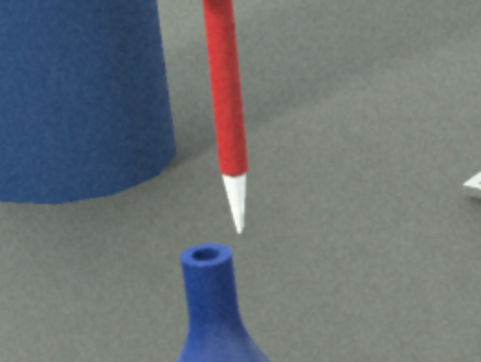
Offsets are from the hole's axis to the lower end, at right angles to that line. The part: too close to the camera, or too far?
Too close

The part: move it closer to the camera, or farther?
Farther

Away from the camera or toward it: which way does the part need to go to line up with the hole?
away

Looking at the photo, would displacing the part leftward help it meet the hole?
Yes

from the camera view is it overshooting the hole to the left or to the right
to the right
